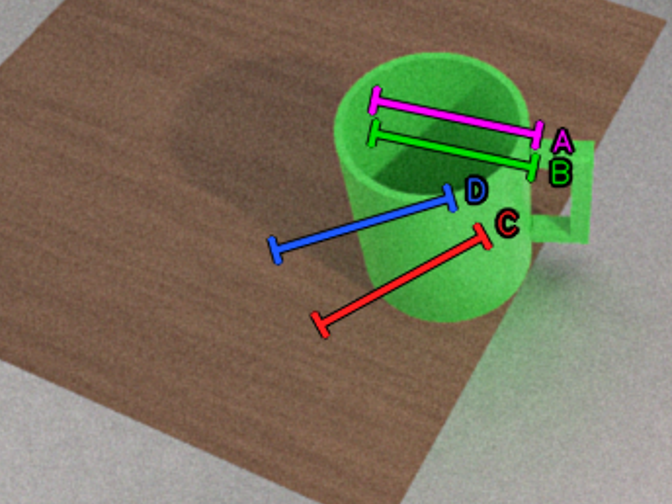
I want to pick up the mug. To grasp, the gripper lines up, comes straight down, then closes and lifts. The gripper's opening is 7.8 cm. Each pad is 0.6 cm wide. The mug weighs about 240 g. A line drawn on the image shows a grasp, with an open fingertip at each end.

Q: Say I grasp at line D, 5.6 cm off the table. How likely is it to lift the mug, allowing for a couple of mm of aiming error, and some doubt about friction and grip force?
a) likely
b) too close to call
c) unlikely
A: a
